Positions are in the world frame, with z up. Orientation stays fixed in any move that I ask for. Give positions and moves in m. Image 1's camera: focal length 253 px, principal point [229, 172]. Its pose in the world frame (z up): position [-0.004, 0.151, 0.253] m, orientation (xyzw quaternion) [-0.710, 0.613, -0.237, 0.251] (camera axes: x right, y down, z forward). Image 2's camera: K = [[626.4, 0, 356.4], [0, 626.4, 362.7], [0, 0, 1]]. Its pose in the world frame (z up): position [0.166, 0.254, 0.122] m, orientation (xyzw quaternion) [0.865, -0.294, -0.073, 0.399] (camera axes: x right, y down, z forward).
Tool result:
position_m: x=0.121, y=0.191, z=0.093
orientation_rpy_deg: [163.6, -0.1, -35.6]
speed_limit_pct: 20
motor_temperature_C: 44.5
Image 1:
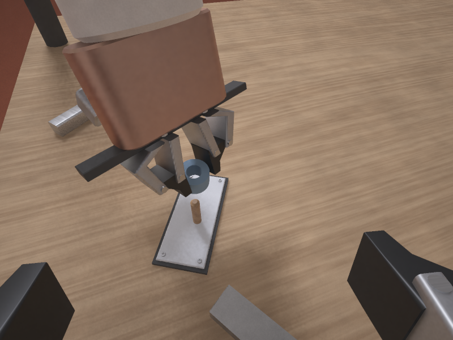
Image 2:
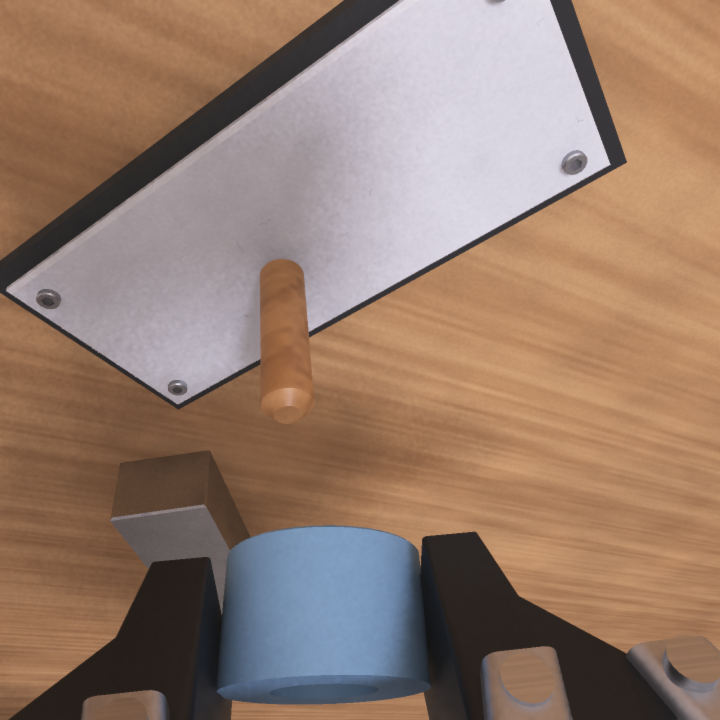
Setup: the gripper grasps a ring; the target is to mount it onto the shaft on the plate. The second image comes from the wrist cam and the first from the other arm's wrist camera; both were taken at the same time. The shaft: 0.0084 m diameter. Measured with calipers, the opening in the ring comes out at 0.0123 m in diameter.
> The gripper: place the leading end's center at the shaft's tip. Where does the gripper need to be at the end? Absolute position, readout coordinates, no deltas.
x=0.117, y=0.192, z=0.068
